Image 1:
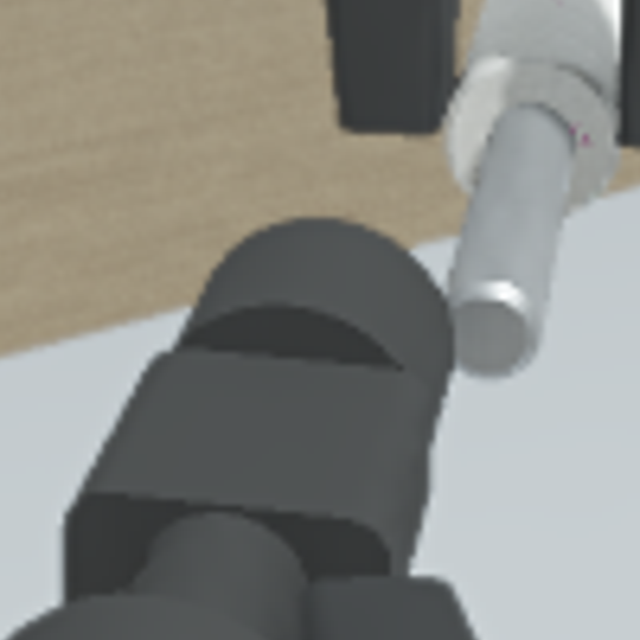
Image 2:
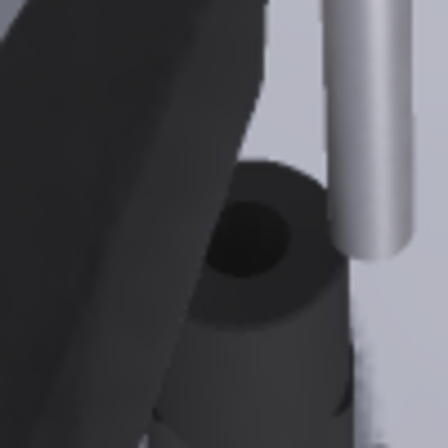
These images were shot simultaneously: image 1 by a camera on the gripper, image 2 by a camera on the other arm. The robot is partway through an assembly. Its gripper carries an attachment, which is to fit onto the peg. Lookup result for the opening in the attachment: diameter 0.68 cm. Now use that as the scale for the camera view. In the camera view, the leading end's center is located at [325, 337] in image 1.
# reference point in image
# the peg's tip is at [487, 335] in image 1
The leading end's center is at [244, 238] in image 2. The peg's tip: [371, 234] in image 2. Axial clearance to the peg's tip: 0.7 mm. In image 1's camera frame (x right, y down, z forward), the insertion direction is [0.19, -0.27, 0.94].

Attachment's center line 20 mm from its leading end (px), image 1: [263, 491]
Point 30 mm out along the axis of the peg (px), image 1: [433, 569]
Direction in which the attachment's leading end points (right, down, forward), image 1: [0.20, -0.30, 0.93]
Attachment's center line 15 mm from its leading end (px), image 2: [249, 379]
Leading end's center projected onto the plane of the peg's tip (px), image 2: [243, 231]
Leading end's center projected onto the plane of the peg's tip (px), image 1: [327, 333]
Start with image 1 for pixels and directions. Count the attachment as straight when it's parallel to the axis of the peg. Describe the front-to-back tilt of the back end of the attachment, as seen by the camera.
Leaning away from the camera
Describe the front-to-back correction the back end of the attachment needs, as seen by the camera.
Leaning toward the camera
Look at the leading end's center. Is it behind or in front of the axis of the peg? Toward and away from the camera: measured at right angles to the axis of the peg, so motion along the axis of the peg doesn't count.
Behind
